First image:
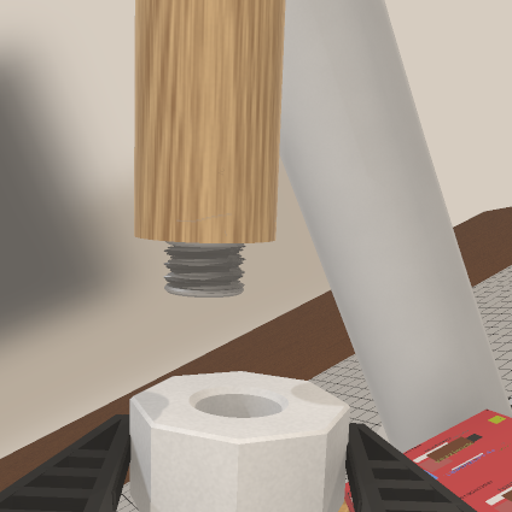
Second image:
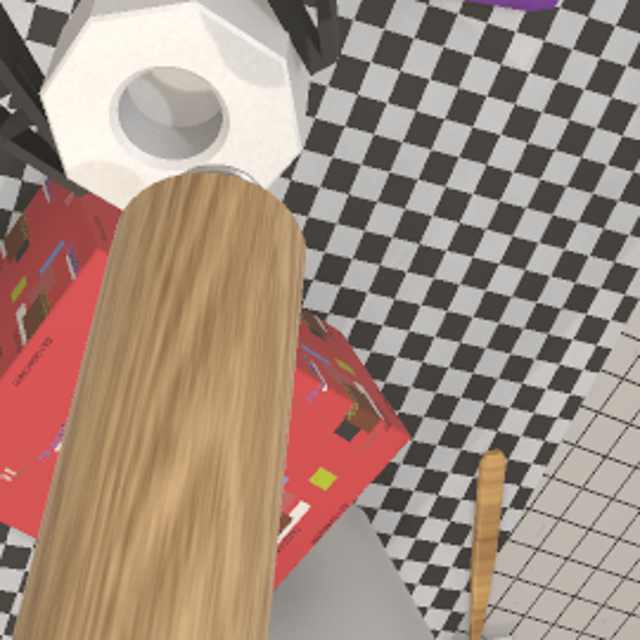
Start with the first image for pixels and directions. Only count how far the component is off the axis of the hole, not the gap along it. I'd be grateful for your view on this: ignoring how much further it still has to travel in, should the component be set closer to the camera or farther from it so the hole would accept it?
closer

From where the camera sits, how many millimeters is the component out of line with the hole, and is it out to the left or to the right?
7.3 mm, to the left

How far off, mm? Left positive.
7.3 mm

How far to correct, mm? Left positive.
-7.3 mm
